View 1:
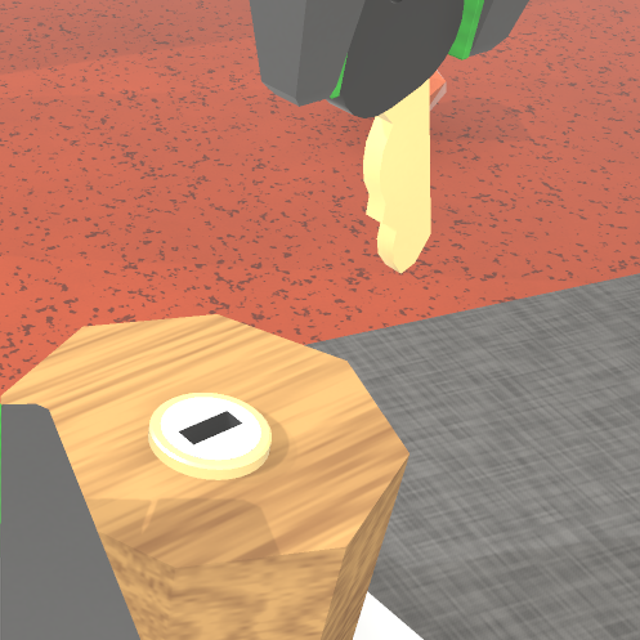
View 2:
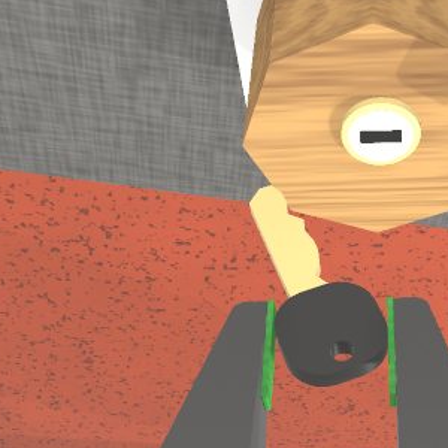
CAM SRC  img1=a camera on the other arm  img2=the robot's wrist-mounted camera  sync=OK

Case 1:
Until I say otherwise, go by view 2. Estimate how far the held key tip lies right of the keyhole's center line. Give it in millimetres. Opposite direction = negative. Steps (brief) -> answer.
Tip at (266, 192), keyhole at (380, 136)
Gap along the axis ≈ 23.8 mm
Pushed straight in, it lands at (273, 111)
Its miss has a component of 108.0 px left
Scale that way ≈ 4.64 px/mm
Offset = 108.0 / 4.64 = 23.3 mm
=> -23.3

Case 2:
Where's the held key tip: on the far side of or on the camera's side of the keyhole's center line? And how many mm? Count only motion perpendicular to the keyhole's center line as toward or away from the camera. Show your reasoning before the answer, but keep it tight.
View 2: tip at (266, 192), keyhole at (380, 136)
View 1: tip at (400, 263), keyhole at (210, 427)
Let g be the gap along the axis, d the offset away from view 2's camera, and s the offset to the right in view 2
s ≈ -23.3 mm
In view 2 it looks 9.8 mm out along the axis: 0.66 g + 0.75 d + 0.07 s = 9.8
In view 1 it looks 21.5 mm across the axis (right is positive): -0.64 d - 0.77 s = 21.5
Solving: g = 23.6 mm, d = -5.6 mm
=> camera's side, 5.6 mm

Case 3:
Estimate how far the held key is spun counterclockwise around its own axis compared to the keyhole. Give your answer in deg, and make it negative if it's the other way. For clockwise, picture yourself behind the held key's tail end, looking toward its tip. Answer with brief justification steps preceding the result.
Across its tip, its midline runs from (260, 193) to (272, 190)
Matched to the keyhole, that would run from (260, 193) to (272, 190)
So it's rolled about 0°
=> 0

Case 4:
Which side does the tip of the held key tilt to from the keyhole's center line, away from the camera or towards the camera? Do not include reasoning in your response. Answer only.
away
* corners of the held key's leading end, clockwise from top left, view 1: (385, 264), (399, 253), (414, 262), (400, 273)
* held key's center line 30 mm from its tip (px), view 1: (392, 76)
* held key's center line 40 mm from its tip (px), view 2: (338, 346)
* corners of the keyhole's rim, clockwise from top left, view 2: (359, 130), (401, 129), (401, 142), (360, 143)
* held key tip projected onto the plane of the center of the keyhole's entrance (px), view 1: (363, 404)
